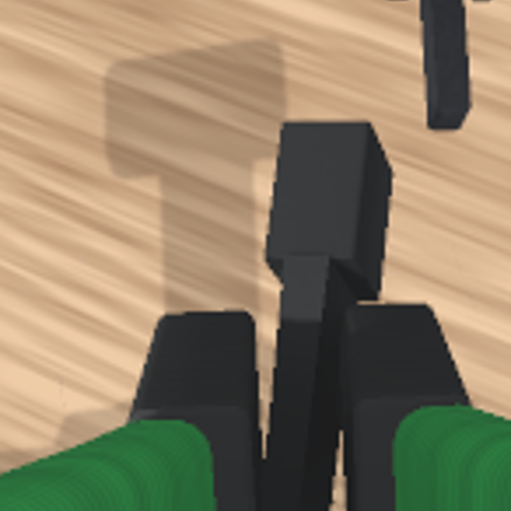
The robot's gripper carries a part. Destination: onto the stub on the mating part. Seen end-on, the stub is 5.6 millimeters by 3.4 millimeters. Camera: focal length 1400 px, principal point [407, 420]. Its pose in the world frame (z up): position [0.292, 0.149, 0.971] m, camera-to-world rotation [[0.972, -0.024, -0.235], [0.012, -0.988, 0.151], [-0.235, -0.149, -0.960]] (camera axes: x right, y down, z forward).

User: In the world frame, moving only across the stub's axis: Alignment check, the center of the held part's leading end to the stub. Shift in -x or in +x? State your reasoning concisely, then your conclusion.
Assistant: Move right ≈ 10.8 mm, along [0.97, 0.07, -0.22]
Move away from the camera ≈ 5.0 mm, along [-0.22, -0.01, -0.98]
x: 10.8 × 0.97 + 5.0 × -0.22 = 9.4 mm
So: +x
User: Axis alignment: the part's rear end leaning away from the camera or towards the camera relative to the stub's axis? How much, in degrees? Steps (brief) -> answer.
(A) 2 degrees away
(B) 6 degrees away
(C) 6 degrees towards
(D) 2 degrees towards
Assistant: If it were straight, the part would be seen about 70° from end-on
It's seen about 64° from end-on
Its rear end leans 70 - 64 = 6° towards the camera, so its leading end points away from the camera
So: C
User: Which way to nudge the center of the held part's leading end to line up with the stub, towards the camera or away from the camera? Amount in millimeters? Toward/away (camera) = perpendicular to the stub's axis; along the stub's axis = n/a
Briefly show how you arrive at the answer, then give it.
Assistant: Leading end at [339, 146], stub at [449, 122]
Gap along the axis ≈ 3.6 mm
Pushed straight on, it lands at [337, 110]
Its miss has a component of 19.1 px towards the camera
Scale that way ≈ 3.83 px/mm
Offset = 19.1 / 3.83 = 5.0 mm
So: 5.0 mm away
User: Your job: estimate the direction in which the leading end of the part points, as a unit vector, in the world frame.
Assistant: [0.05, 0.99, -0.14]
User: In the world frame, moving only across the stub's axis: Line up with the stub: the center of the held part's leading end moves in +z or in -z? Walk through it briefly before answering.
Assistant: Move right ≈ 10.8 mm, along [0.97, 0.07, -0.22]
Move away from the camera ≈ 5.0 mm, along [-0.22, -0.01, -0.98]
z: 10.8 × -0.22 + 5.0 × -0.98 = -7.3 mm
So: -z
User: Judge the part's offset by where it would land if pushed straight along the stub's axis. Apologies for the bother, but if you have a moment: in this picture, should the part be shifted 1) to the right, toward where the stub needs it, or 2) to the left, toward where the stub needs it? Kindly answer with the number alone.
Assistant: 1
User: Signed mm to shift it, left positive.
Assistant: -10.8 mm
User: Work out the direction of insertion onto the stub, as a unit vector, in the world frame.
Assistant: [-0.07, 1.00, 0.01]
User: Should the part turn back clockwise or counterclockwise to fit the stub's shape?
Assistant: clockwise
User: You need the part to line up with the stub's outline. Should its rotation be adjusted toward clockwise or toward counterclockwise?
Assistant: It should be adjusted toward clockwise.
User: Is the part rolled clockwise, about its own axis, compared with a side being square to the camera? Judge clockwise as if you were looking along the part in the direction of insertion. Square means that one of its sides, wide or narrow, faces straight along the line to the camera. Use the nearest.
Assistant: no
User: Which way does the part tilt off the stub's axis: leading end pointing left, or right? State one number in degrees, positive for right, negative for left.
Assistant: 9
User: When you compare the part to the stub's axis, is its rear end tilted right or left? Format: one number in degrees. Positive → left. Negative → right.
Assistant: 9
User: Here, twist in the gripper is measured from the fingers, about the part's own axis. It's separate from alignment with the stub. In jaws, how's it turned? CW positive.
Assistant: -14°
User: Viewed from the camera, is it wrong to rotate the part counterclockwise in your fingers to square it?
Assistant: Yes
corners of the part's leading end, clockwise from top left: [280, 119], [371, 118], [395, 172], [310, 171]
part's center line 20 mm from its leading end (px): [315, 345]
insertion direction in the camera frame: [-0.06, -0.99, 0.16]
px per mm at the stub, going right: 10.1
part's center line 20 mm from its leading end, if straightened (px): [350, 352]
